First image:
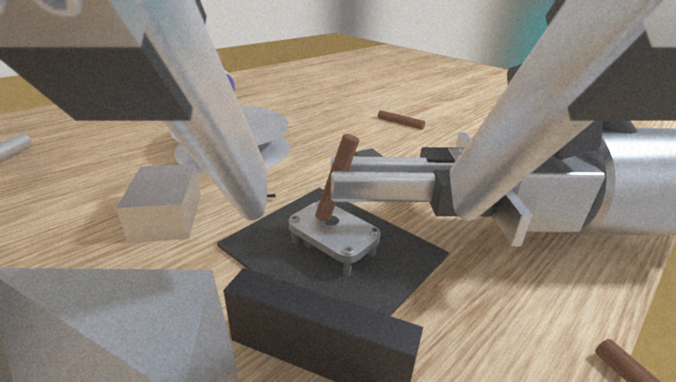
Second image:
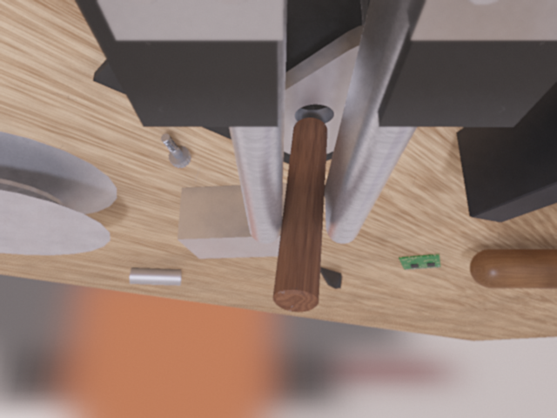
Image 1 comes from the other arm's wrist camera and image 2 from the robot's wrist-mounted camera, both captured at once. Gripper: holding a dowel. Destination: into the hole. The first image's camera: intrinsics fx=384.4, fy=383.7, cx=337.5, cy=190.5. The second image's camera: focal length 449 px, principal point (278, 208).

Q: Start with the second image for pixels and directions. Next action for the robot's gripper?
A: Swing the dowel's tail end 4.4° to the right and 17.3° away from the viewer, pivoting on its tip. Move the dowel 1.3 mm to the right and 5.5 mm toward the viewer. Then slide it straight in.
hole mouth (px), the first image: (330, 220)
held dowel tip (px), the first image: (322, 217)
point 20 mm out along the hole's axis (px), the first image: (331, 195)
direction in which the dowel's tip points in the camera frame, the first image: [-0.32, 0.86, 0.40]
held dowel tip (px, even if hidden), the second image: (310, 129)
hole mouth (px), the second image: (314, 115)
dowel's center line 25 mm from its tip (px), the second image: (305, 190)
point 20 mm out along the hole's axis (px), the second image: (316, 175)
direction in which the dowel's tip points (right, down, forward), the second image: [0.10, -0.79, 0.60]
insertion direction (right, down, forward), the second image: [0.00, -0.94, 0.35]
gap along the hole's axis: 1.6 mm
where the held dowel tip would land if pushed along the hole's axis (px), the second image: (310, 125)
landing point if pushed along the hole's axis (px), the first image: (322, 219)
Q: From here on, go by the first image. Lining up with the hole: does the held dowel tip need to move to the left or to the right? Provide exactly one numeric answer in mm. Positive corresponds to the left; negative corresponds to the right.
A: -5.6
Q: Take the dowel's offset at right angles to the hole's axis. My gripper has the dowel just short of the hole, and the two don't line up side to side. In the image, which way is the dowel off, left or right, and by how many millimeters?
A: Left, 5.6 mm
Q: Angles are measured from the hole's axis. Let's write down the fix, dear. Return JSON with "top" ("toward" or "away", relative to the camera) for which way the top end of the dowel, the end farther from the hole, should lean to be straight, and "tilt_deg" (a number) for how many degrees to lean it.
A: {"top": "toward", "tilt_deg": 6.6}
